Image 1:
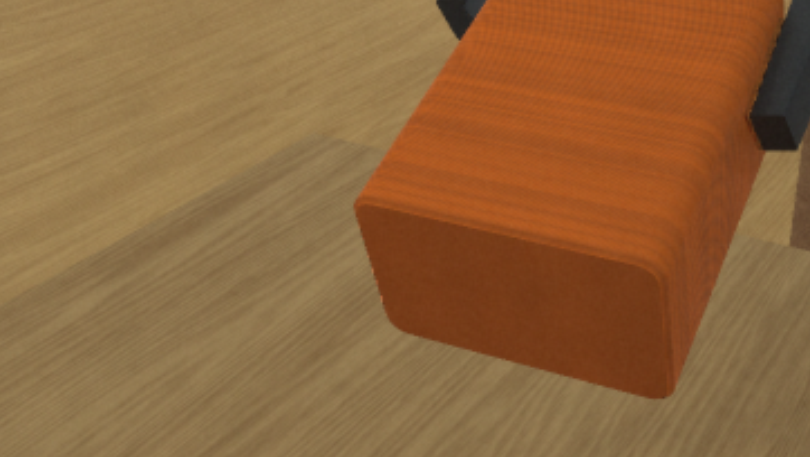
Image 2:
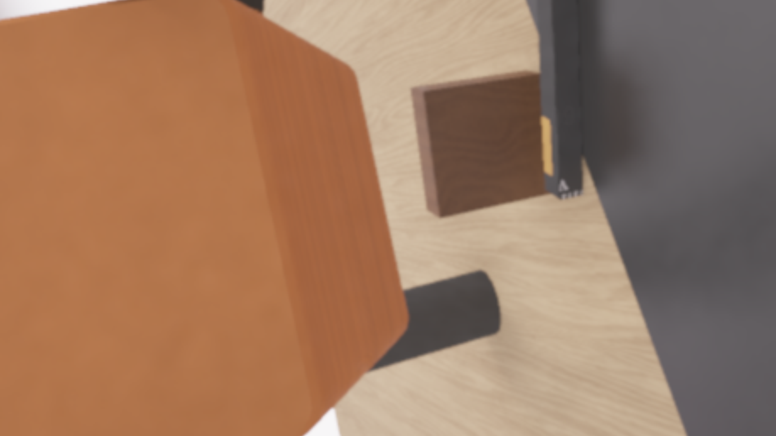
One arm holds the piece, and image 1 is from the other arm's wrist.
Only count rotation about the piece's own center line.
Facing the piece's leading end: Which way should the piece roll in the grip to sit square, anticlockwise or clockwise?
Anticlockwise
